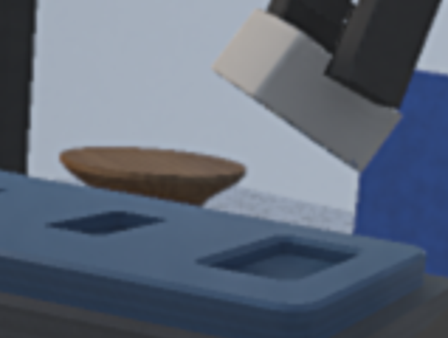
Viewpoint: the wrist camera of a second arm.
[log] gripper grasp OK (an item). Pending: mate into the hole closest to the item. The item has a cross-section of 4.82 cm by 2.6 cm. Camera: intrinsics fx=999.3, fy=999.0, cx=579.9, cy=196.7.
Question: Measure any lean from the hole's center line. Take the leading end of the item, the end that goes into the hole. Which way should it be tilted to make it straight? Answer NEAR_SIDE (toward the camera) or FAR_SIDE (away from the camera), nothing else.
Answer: FAR_SIDE
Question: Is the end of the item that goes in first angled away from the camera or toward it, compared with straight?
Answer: toward
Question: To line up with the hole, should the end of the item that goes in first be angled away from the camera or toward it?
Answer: away
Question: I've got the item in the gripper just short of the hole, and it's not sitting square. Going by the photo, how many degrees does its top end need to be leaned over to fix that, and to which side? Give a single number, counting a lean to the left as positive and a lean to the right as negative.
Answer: 30°
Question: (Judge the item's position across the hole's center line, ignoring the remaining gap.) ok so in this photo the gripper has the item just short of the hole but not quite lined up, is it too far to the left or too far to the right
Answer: too far to the left
